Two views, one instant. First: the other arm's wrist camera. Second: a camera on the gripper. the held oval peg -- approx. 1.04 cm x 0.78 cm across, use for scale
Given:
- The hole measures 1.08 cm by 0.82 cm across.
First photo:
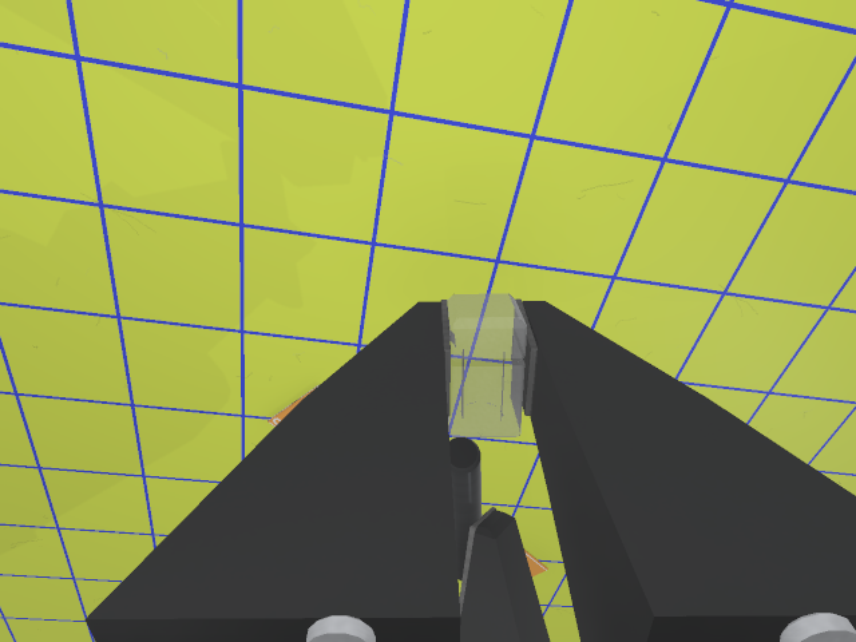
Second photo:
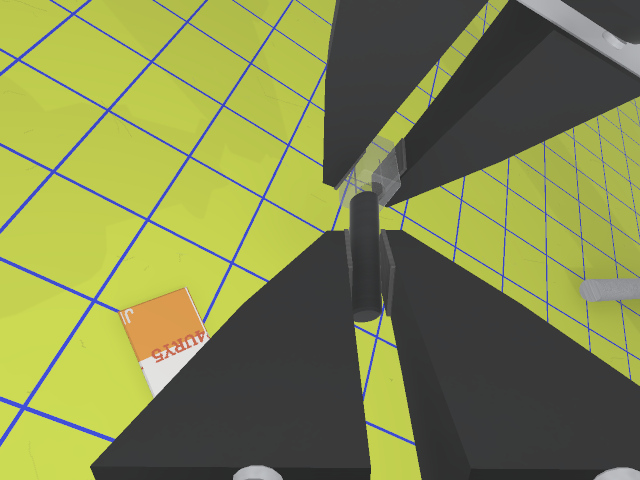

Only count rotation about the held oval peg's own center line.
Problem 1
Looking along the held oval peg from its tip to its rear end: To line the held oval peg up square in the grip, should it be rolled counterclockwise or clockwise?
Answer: clockwise
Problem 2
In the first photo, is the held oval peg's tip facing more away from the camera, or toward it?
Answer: toward
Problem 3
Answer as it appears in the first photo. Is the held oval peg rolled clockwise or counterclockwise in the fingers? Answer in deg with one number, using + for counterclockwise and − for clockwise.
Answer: +28
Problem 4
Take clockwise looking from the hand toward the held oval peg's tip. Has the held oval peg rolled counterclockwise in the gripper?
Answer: no
